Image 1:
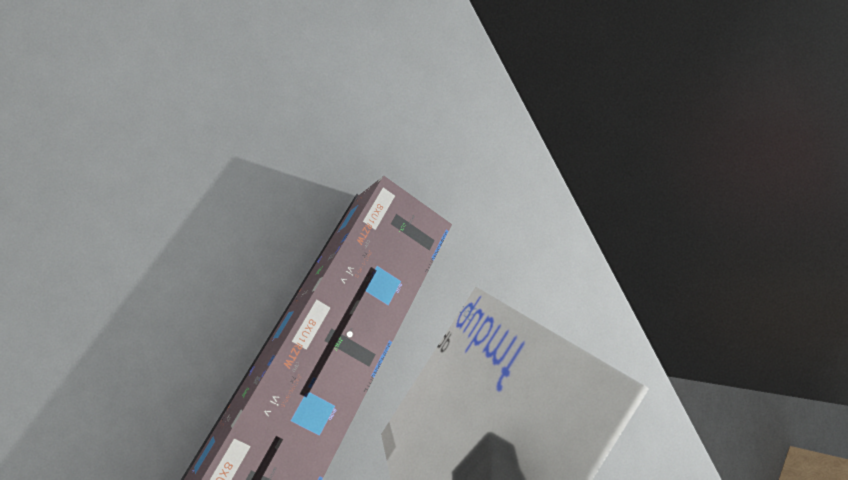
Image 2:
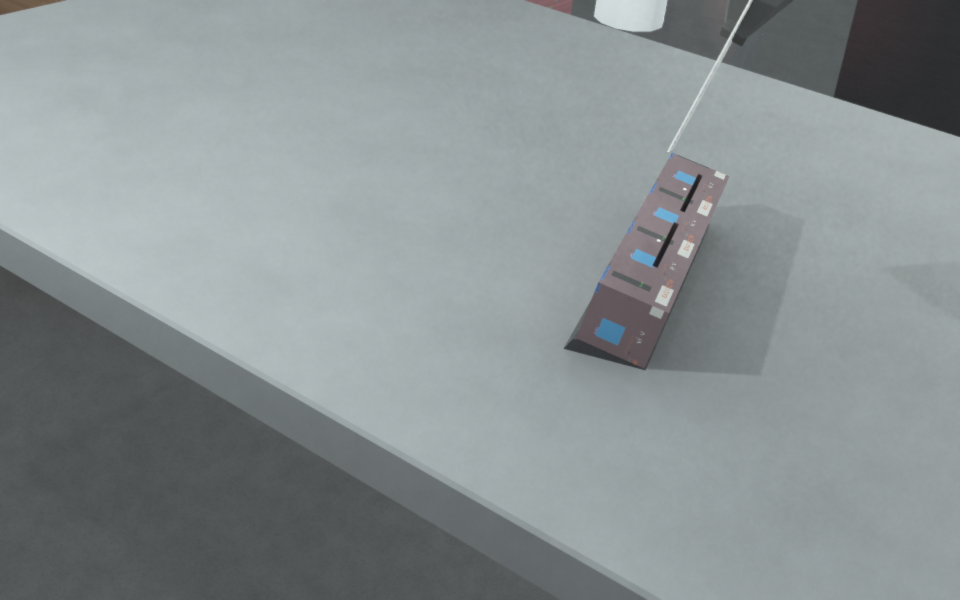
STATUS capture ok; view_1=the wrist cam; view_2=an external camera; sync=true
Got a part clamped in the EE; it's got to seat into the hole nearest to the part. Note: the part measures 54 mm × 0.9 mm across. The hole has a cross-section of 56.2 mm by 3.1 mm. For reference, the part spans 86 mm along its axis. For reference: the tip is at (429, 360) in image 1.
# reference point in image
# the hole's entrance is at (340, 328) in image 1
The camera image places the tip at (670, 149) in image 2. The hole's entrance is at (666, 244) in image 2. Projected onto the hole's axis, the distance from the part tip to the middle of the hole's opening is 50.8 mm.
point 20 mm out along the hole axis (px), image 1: (356, 328)
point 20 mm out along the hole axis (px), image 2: (679, 213)
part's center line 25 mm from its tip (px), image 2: (694, 106)
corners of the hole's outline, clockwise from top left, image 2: (674, 221), (679, 224), (657, 268), (652, 265)
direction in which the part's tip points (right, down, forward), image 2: [-0.45, 0.86, 0.24]
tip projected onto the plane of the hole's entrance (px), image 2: (637, 229)
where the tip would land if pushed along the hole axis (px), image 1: (373, 355)
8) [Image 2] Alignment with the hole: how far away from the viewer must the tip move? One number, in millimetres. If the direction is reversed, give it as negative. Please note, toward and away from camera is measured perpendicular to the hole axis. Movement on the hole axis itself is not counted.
-3
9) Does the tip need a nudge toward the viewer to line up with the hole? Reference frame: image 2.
yes
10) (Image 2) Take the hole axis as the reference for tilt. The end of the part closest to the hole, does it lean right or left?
It leans left.
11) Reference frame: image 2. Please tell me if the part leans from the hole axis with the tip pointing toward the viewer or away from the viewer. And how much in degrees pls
20° toward
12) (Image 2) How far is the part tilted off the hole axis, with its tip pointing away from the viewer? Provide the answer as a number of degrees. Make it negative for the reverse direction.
-20
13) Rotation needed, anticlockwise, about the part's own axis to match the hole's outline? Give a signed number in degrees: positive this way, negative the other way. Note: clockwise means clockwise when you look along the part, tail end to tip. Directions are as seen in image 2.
0
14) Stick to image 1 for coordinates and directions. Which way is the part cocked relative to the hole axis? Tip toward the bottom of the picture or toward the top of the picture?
up
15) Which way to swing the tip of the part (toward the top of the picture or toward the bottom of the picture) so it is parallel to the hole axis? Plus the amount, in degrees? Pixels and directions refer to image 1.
16° down
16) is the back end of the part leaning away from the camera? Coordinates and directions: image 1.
no
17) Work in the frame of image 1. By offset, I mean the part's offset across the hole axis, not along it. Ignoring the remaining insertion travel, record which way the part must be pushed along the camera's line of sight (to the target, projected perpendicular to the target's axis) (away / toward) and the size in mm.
Toward, 14 mm
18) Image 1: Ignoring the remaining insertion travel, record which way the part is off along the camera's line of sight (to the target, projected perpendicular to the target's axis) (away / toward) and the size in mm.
Away, 14 mm
